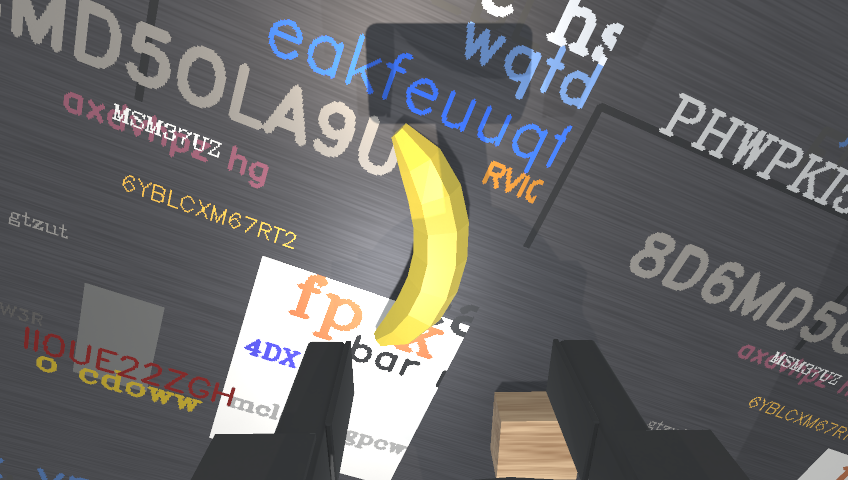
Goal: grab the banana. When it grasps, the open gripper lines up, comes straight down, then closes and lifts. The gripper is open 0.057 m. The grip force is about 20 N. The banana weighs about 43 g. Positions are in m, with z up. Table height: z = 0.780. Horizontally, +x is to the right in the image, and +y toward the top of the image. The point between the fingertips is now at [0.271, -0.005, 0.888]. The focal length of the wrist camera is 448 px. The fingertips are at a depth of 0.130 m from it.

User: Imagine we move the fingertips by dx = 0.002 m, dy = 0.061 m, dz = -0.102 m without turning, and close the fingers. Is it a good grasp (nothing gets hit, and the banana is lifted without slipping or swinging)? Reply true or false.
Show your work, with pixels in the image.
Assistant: Open fingertips: [378, 110] and [505, 111]
Their height above the table: 0.006 m
Way in: clear.
The fingers overlap it by 0.002 m from their tips.
They only catch its edge, so the first finger pushes it aside.
Answer: false
